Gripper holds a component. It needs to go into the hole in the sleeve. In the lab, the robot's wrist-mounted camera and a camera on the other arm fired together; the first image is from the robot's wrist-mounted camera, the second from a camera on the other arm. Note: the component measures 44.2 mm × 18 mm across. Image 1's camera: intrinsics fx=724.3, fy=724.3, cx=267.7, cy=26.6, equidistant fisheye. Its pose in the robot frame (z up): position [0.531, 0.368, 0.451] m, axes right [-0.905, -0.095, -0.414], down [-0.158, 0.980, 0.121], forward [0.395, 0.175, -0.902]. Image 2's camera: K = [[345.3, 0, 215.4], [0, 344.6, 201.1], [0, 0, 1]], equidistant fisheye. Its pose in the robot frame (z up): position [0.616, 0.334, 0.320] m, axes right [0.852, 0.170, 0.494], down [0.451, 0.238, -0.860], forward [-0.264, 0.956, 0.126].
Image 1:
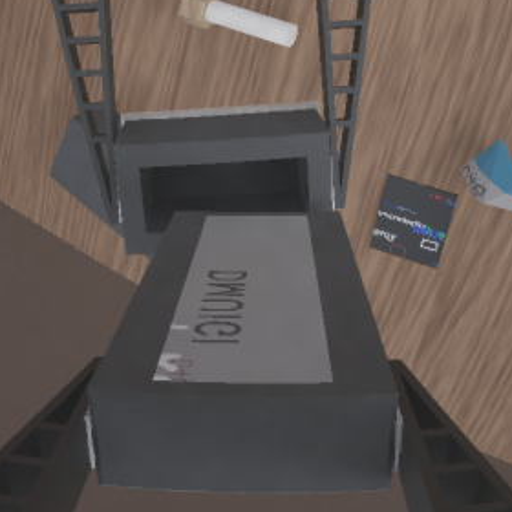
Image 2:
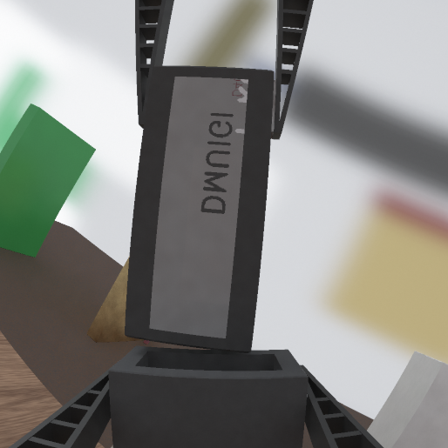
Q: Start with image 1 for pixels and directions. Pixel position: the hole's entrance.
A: [225, 196]
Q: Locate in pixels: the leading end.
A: [257, 242]
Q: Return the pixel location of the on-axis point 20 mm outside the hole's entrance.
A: [227, 223]
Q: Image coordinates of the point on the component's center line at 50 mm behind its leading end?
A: [252, 317]
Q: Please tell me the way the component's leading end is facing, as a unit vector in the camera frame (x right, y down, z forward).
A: [0.01, -0.02, 1.00]
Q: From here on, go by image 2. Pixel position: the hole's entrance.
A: [209, 361]
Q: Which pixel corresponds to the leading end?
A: [190, 339]
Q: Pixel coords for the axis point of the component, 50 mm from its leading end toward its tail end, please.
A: [202, 203]
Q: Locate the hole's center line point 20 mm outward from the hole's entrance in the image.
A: [210, 303]
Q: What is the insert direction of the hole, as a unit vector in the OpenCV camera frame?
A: [-0.02, 0.99, -0.17]
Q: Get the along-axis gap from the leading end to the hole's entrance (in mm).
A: 5 mm
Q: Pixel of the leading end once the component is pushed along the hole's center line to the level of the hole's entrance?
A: [189, 351]
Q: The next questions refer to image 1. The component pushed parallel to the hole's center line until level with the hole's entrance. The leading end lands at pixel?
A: [256, 235]
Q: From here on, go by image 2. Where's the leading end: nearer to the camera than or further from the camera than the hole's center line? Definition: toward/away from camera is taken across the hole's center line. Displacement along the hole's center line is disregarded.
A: Further
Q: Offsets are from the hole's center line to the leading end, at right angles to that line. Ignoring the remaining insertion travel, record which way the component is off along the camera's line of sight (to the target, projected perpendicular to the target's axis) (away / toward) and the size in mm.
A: Away, 13 mm
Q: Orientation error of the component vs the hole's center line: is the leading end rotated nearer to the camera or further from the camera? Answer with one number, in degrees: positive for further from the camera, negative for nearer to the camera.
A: 6
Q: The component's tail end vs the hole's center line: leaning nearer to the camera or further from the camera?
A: Nearer
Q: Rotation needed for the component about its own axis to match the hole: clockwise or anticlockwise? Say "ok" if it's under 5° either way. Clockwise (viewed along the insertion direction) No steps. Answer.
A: ok
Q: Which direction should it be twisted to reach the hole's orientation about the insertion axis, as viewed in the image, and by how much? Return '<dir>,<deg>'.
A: counterclockwise,3
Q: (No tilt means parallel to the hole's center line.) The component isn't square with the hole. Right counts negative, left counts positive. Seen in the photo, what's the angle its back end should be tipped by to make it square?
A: 4°
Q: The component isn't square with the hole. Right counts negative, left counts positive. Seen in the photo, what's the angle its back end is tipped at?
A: -4°
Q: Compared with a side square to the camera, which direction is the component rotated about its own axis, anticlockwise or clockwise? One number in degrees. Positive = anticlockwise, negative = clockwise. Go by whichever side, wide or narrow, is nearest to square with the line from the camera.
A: -8
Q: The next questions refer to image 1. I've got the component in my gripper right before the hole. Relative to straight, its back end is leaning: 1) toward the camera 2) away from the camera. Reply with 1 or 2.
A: 1
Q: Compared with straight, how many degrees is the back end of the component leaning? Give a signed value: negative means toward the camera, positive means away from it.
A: -6°
